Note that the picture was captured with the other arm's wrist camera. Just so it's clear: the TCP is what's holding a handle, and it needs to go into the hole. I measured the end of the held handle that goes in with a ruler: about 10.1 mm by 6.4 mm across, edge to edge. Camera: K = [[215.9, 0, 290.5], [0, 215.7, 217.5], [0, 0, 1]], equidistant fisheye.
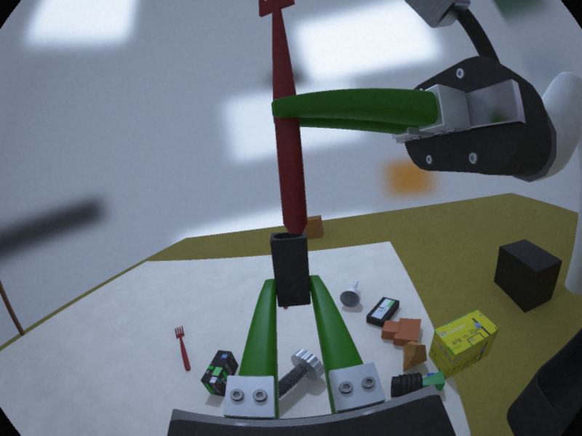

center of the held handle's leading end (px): [296, 232]
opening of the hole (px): [288, 235]
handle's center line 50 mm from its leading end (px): [285, 108]
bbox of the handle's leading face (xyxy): [288, 231, 303, 233]
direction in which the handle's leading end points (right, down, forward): [0.08, 0.98, 0.17]
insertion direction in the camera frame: [0.08, 0.98, 0.19]
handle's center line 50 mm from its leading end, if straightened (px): [285, 108]
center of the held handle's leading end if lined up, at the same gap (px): [286, 219]
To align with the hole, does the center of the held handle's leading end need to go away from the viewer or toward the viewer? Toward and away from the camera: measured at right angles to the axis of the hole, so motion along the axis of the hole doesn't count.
away
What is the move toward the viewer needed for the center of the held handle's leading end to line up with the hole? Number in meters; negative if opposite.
-0.0277
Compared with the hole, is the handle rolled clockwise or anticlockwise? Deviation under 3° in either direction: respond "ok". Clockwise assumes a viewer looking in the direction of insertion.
clockwise
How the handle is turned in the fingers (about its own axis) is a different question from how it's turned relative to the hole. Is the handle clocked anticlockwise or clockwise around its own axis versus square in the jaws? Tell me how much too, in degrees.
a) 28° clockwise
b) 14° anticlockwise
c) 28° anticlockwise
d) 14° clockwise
a
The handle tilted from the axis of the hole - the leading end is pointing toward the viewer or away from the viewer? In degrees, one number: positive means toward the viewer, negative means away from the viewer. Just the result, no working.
1
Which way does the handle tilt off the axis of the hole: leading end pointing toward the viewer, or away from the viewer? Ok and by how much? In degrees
toward, 1°
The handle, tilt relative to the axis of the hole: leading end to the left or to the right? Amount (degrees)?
0°
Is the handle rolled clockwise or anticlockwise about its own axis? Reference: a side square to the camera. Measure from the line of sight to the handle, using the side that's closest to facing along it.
clockwise
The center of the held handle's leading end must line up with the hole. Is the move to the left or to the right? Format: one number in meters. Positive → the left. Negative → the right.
0.0038
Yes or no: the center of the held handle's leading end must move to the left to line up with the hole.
yes
